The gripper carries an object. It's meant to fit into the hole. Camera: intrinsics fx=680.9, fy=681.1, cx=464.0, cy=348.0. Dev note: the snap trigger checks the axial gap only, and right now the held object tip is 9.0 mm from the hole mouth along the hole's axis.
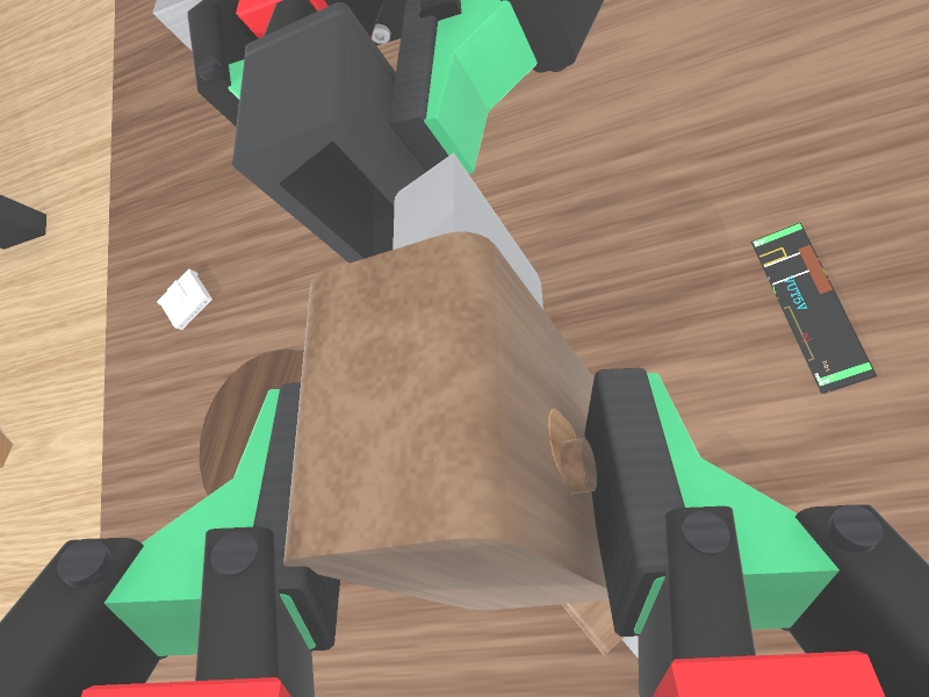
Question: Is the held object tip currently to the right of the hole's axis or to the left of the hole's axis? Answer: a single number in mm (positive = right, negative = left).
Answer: 17
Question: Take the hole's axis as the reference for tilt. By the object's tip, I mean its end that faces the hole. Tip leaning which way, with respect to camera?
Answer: Away from the camera.
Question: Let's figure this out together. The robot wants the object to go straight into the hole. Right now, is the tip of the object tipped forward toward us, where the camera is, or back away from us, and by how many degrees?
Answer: Back away from us, 3 degrees.
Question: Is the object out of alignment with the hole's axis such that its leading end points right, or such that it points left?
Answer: right
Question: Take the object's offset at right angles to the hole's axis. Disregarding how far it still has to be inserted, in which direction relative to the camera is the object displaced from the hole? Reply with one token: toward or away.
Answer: toward
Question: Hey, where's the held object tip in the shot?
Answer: (469, 230)
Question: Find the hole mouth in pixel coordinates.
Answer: (362, 219)
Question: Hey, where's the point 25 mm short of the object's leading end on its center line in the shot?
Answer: (474, 377)
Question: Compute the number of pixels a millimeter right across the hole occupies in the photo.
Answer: 5.9
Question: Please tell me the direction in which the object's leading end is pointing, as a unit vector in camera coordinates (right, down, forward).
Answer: [-0.02, -0.89, 0.46]
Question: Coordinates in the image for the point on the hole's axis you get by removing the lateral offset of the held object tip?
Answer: (361, 264)
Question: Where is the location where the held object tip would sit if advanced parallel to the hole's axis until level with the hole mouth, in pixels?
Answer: (466, 183)
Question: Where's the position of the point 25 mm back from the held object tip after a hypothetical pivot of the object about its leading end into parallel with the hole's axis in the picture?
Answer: (478, 380)
